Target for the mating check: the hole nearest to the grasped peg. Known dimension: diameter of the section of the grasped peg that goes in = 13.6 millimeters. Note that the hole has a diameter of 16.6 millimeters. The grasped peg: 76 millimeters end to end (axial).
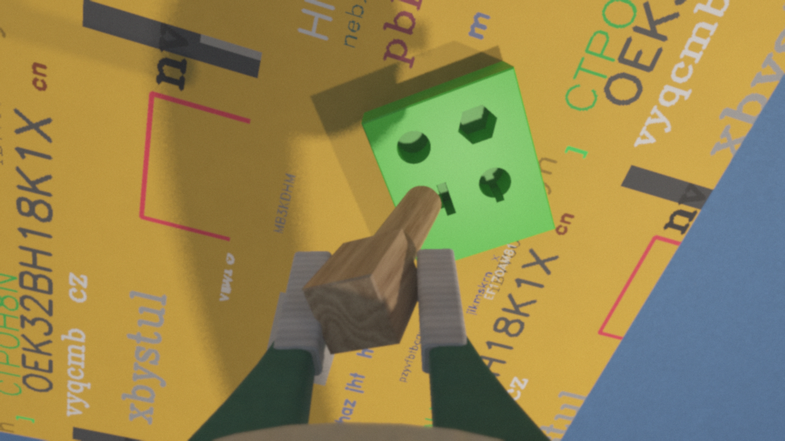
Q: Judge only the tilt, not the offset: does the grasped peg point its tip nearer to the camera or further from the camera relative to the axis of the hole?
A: further
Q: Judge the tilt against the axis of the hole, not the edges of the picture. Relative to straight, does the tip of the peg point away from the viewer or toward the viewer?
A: away
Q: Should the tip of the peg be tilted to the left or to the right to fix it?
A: The tip should be tilted to the left.
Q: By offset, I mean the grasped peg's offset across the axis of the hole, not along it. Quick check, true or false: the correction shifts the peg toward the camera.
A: True
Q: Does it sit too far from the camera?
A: Yes.
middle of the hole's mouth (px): [413, 147]
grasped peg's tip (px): [422, 203]
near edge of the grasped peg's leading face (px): [420, 185]
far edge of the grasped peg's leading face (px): [424, 221]
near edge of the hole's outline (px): [411, 131]
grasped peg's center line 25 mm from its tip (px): [405, 229]
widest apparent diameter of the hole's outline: 34 px
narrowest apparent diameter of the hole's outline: 33 px
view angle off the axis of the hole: 16°
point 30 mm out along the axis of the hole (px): [416, 166]
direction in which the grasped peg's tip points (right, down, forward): [0.25, -0.35, 0.90]
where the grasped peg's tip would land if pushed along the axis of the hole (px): [415, 150]
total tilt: 15°
